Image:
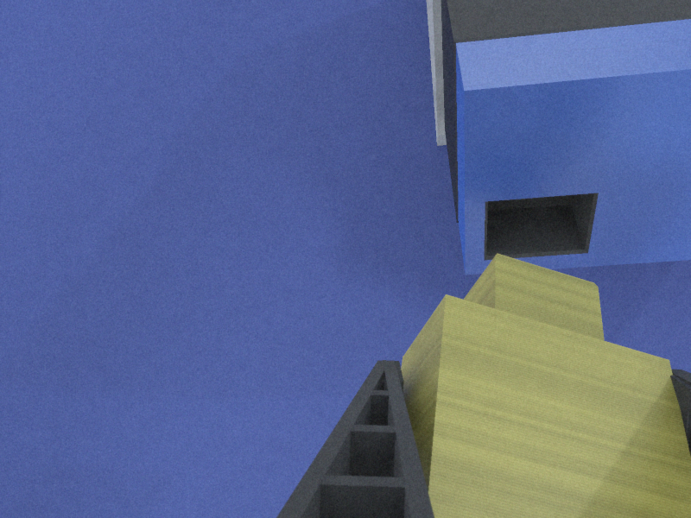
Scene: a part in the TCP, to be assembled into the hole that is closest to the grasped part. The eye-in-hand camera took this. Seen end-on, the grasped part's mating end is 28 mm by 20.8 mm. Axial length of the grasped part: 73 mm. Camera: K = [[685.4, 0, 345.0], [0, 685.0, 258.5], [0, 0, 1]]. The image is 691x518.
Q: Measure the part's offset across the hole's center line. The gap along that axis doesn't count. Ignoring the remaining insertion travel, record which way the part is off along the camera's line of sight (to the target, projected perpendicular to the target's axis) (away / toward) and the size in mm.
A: Toward, 2.6 mm
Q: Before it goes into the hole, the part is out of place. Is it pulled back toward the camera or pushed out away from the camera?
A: Pulled back
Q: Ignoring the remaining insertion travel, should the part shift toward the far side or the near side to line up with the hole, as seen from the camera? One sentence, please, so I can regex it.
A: It should shift toward the far side.
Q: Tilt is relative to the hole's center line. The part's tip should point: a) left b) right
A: a
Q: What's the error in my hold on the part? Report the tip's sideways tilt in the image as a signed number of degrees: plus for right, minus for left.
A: 8°
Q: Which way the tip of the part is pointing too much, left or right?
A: It points too much to the right.
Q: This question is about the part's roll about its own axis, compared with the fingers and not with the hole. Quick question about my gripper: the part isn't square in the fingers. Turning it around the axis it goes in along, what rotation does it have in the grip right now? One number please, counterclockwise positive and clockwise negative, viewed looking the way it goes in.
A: -15°
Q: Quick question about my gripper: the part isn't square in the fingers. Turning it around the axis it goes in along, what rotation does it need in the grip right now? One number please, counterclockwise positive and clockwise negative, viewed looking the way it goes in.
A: 15°
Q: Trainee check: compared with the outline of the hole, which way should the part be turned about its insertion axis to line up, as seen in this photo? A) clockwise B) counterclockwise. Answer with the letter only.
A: B
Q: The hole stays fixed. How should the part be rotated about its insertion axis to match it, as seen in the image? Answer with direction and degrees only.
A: counterclockwise 23 degrees
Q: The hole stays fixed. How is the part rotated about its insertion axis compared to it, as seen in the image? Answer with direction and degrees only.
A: clockwise 23 degrees
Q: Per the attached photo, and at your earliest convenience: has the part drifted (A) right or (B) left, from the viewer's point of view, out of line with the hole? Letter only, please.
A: B
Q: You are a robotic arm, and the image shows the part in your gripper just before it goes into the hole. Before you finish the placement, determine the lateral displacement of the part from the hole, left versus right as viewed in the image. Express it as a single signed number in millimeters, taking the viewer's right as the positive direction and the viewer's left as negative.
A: -6.5 mm
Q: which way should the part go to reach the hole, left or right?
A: right
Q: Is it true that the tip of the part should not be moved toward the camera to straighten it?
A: Yes
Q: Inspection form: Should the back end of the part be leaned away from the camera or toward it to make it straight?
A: The back end should be leaned 2° toward the camera.
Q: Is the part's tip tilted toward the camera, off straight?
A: Yes.
